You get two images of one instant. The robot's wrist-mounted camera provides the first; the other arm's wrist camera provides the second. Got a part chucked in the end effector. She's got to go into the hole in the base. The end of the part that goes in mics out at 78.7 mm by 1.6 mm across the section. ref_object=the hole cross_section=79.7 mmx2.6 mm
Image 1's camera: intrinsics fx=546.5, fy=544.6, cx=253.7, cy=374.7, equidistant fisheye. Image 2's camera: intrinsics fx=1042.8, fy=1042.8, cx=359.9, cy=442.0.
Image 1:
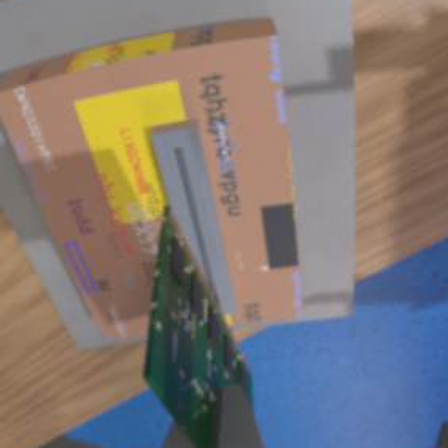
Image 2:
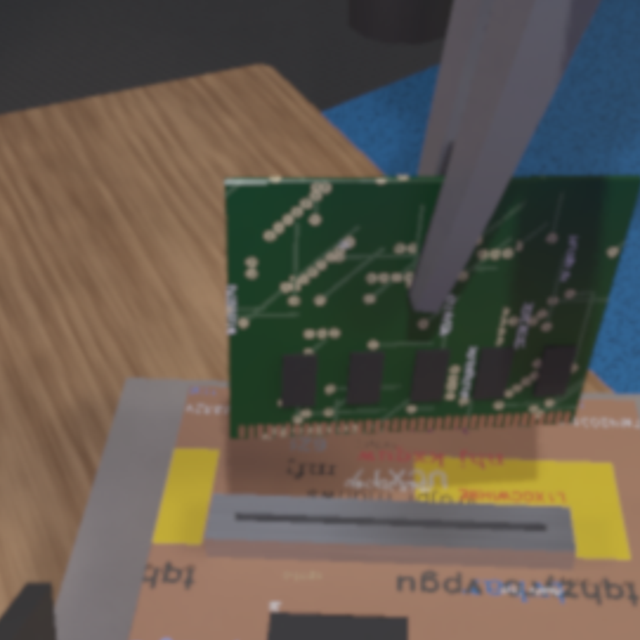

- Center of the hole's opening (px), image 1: (199, 236)
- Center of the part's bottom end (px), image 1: (213, 299)
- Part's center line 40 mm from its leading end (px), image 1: (213, 396)
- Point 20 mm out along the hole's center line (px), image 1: (198, 271)
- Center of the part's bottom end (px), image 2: (405, 429)
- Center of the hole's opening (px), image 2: (390, 522)
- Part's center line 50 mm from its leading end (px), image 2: (431, 239)
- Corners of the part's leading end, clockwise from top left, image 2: (237, 434), (563, 420), (565, 424), (237, 439)
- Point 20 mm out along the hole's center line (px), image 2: (393, 466)
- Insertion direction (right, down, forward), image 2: [-0.01, 0.73, 0.69]
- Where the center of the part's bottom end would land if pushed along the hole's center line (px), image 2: (399, 538)
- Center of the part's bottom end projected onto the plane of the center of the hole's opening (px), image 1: (213, 229)
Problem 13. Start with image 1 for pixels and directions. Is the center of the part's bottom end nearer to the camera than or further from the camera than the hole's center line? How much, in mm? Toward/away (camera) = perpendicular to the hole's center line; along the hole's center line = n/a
Nearer, 3.2 mm
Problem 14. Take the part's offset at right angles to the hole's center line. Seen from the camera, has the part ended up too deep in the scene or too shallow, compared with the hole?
Too shallow
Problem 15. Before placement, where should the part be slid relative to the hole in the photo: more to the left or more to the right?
It should be slid more to the left.
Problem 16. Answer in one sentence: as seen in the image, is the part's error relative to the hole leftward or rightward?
Its error is rightward.
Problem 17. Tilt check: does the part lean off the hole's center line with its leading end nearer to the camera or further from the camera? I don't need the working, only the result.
Further
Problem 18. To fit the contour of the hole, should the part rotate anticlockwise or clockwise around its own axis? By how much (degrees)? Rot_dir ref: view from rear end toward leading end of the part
Clockwise, 10°
